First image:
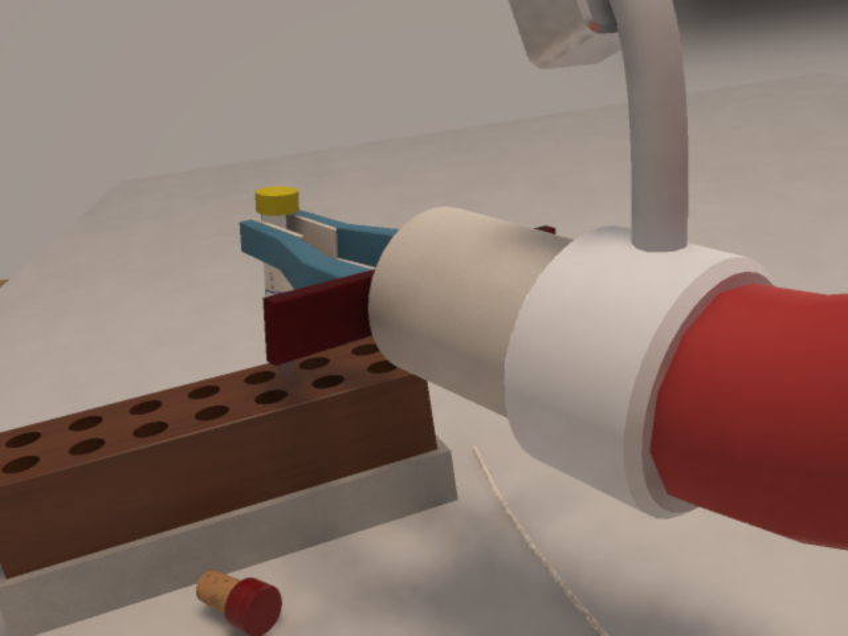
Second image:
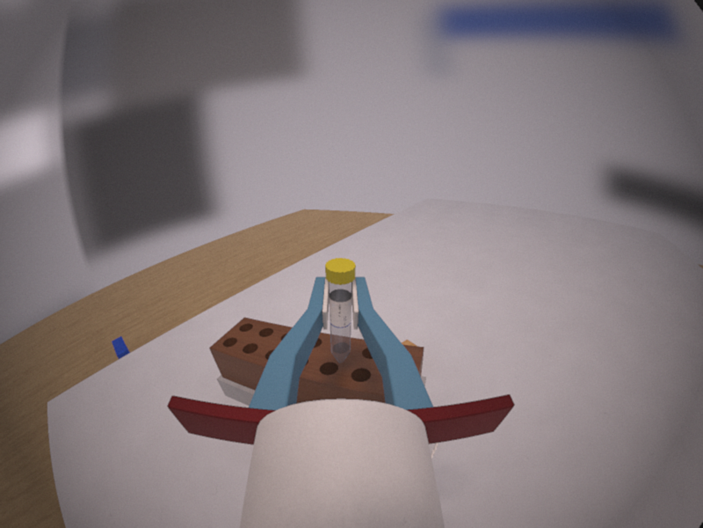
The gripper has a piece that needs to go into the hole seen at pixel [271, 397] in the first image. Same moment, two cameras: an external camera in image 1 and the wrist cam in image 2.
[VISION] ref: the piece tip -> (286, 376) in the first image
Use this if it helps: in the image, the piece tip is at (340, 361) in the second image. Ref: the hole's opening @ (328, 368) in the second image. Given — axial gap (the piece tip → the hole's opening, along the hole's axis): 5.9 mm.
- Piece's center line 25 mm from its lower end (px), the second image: (340, 337)
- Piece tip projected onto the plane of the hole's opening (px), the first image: (288, 388)
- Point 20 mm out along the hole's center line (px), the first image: (261, 353)

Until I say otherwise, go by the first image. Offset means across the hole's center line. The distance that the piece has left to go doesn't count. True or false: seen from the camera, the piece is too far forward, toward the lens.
False

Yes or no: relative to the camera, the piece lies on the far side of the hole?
Yes
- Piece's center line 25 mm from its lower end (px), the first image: (283, 321)

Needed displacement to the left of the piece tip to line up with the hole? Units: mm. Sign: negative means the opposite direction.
+8.0

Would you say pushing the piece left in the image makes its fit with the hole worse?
No
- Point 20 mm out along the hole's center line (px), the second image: (325, 348)

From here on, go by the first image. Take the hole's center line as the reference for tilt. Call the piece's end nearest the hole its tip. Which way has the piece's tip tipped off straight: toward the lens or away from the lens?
Away from the lens, by 3.0°.

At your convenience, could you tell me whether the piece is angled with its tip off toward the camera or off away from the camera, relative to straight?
Away
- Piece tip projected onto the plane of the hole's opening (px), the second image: (341, 367)

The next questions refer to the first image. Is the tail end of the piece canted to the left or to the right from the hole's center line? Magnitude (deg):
7.8 degrees right

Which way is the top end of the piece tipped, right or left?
It's tipped right.

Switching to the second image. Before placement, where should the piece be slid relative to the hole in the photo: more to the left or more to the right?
It should be slid more to the left.

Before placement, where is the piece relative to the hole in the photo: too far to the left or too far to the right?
It's too far to the right.
